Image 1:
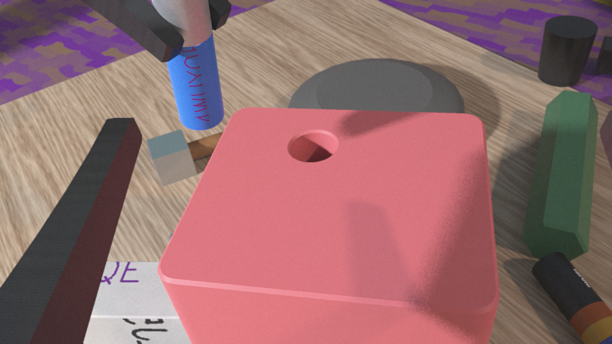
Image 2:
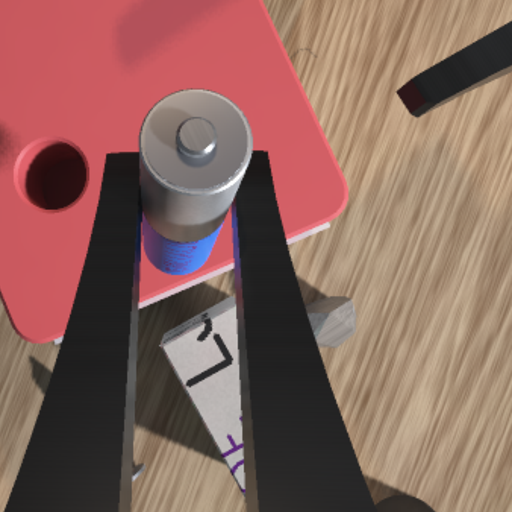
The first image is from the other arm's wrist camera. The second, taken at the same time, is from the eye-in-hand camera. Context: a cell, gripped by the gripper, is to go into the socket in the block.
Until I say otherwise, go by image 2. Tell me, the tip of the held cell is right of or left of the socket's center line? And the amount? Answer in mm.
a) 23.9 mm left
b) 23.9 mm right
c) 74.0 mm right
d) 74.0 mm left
b
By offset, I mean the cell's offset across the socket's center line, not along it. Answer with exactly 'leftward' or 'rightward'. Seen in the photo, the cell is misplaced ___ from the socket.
rightward
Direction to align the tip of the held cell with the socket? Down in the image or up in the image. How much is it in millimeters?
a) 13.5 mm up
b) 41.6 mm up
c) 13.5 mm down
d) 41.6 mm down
a
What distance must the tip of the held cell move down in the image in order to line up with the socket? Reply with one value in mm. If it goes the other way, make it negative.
-13.5
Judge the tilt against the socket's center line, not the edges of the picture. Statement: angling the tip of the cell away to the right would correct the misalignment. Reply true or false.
true
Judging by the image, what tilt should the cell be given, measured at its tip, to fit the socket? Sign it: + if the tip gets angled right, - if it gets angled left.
3°
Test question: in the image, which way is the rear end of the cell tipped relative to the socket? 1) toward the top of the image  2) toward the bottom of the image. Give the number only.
1
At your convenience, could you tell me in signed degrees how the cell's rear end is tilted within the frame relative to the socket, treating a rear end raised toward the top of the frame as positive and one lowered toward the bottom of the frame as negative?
+10°
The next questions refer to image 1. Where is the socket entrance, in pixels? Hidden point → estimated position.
(313, 145)
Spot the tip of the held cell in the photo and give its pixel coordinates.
(202, 115)
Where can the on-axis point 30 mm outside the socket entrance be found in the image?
(301, 50)
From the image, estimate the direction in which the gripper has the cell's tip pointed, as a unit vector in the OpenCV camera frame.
[-0.02, 0.64, 0.77]
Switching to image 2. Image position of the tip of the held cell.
(177, 241)
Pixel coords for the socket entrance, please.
(51, 174)
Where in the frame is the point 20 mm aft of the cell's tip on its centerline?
(183, 207)
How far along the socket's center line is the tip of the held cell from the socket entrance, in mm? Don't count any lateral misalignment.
21.6 mm
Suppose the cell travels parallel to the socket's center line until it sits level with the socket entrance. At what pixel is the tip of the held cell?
(179, 246)
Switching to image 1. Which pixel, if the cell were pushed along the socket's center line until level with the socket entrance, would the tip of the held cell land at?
(221, 181)
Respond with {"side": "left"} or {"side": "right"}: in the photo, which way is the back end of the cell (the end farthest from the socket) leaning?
{"side": "right"}
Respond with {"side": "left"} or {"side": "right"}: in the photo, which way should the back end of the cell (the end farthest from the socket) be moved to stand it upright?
{"side": "left"}
